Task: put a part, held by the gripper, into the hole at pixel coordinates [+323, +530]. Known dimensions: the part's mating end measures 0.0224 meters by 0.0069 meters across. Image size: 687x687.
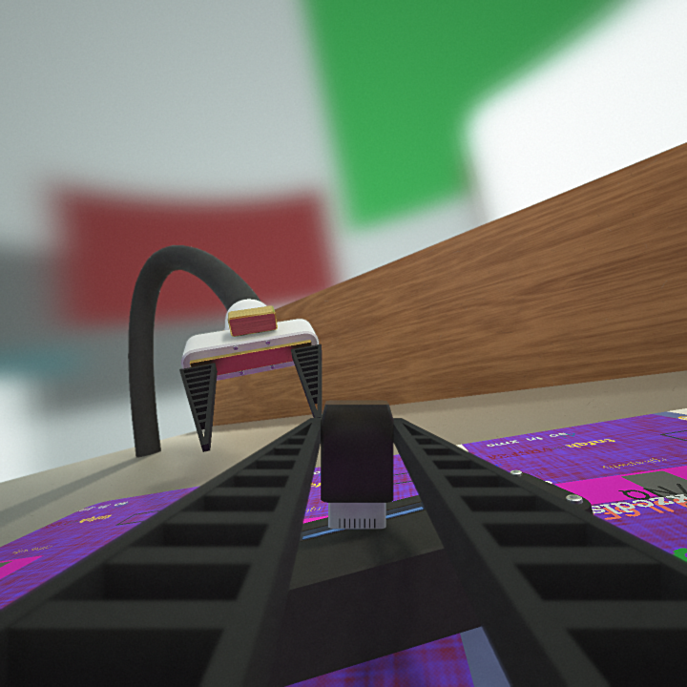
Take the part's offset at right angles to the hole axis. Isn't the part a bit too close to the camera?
Yes
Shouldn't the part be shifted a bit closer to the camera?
No
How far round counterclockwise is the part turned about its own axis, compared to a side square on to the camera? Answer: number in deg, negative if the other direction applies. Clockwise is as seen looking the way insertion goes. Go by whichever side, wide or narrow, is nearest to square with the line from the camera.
2
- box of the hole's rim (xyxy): [295, 520, 351, 541]
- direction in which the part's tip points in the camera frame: [0.00, 1.00, 0.00]
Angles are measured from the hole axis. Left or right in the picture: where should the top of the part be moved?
Left
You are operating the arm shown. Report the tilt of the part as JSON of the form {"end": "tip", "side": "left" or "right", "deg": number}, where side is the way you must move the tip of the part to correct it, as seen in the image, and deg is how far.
{"end": "tip", "side": "right", "deg": 10}
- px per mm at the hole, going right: 2.4
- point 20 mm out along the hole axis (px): [314, 482]
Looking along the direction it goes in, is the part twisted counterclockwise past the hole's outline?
No.
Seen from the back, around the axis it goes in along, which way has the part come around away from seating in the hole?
Clockwise
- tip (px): [356, 524]
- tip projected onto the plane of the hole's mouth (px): [358, 534]
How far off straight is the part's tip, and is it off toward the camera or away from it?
7°, away from the camera
